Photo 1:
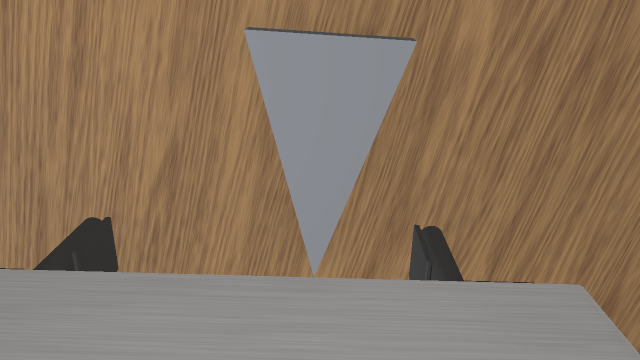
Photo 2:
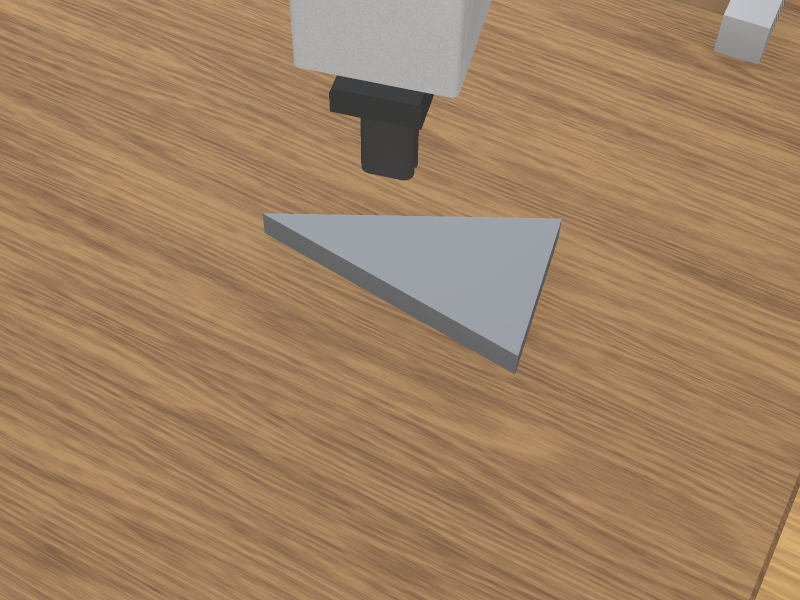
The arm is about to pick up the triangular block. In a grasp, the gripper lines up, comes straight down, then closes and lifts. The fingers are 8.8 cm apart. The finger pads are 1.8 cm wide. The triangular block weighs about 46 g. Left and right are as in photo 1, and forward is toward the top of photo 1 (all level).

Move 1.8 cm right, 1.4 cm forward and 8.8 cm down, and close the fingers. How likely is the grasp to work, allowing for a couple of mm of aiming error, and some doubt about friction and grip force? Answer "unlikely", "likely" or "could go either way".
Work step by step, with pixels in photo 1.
Open fingertips: [229, 121] and [423, 126]
Their height above the table: 0.4 cm
Way in: clear.
The fingers overlap it by 0.8 cm from their tips.
Width at the pads: 5.1 cm
Once gripped, the pads press on it about 15° from head-on.
Weight: about 46 g
Center of mass: [324, 123], 0.1 cm horizontally from the middle of where it's gripped
The pads can hold that.
Answer: likely

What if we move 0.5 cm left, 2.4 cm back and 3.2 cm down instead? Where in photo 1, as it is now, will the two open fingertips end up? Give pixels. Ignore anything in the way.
[145, 258] and [379, 264]

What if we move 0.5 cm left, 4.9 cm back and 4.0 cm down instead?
[162, 299] and [376, 305]

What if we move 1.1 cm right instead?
[153, 243] and [450, 251]

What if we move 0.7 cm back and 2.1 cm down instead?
[143, 229] and [400, 236]

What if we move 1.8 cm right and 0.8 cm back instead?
[177, 265] and [468, 273]
